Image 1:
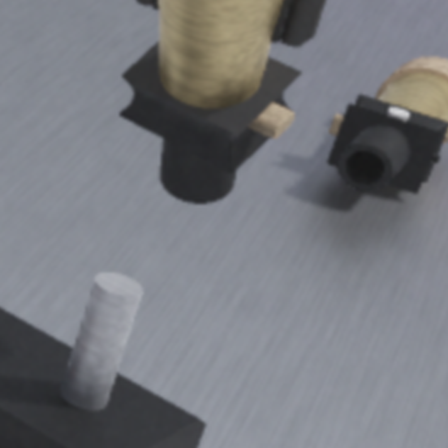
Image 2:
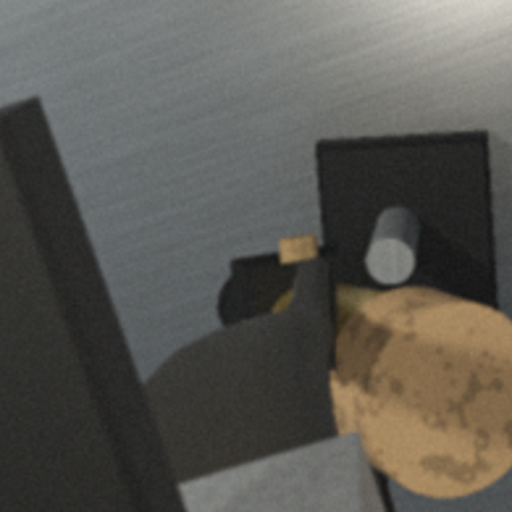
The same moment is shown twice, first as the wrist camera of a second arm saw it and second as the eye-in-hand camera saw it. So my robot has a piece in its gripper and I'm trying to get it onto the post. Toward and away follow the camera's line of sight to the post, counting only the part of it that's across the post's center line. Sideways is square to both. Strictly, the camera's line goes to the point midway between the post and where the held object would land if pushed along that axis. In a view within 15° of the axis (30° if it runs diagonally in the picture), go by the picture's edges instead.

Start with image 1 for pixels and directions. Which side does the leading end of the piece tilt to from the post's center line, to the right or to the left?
Right
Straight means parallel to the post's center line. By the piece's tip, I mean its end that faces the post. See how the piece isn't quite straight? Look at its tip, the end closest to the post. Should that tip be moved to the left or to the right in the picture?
Left
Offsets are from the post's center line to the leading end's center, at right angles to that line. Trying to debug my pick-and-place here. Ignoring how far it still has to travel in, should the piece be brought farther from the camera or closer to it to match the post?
Closer
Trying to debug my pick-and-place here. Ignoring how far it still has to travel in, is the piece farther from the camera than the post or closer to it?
Farther
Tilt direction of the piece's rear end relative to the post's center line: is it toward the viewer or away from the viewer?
Toward
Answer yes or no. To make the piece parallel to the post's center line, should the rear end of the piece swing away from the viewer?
Yes
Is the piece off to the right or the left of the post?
It's off to the right.
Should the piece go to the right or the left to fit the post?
It should go to the left.
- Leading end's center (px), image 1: [196, 178]
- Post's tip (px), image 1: [118, 284]
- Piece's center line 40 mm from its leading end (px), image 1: [217, 17]
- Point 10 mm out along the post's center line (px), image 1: [134, 233]
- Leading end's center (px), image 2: [253, 303]
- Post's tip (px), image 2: [390, 261]
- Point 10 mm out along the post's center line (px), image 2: [386, 278]
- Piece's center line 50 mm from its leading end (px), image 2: [384, 366]
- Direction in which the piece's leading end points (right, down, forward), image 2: [-0.38, -0.05, 0.92]
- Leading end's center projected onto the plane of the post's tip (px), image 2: [266, 278]
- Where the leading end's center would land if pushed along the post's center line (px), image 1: [173, 249]
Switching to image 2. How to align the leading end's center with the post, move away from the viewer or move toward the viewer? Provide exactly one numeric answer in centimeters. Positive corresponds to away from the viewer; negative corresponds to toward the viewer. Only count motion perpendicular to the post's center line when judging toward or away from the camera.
-1.06
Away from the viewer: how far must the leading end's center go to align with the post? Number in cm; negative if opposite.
-1.06
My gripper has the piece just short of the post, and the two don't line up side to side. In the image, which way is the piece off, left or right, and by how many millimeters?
Left, 18.3 mm
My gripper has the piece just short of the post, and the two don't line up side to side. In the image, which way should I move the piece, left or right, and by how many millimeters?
Right, 18.3 mm
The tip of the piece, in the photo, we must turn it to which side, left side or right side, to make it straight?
right
